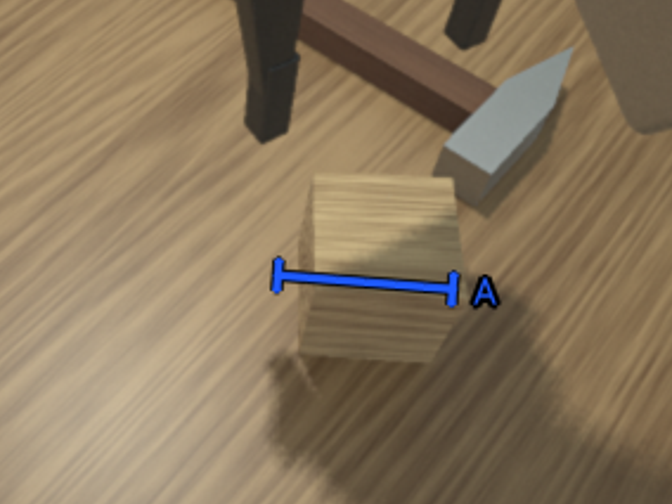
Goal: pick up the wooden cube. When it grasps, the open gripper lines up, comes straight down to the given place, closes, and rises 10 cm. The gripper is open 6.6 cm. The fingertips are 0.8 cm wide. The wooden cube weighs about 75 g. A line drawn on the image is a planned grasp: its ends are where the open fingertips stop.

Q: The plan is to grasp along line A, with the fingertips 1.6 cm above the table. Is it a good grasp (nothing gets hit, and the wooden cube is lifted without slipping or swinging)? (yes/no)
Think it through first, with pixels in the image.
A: Open fingertips: [277, 275] and [452, 289]
Way in: clear.
The fingers overlap it by 3.4 cm from their tips.
Width at the pads: 4.9 cm
Once gripped, the pads press on it head-on.
Weight: about 75 g
Center of mass: [373, 268], 0.1 cm horizontally from the middle of where it's gripped
The pads can hold that.
Answer: yes
